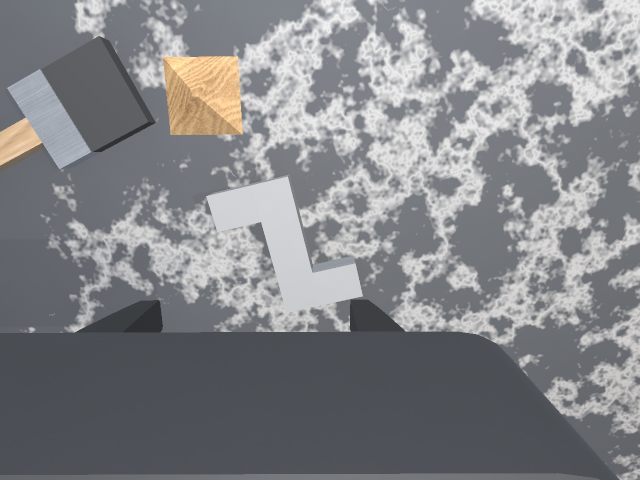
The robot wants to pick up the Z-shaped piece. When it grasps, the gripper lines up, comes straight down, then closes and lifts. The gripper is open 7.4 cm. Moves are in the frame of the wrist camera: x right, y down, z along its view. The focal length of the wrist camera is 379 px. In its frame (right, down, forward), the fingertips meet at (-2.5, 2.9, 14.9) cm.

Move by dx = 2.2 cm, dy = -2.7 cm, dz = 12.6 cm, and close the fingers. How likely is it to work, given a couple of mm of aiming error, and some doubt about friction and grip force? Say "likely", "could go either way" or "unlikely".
likely

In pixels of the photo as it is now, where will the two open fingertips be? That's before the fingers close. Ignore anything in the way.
(264, 243) and (366, 243)
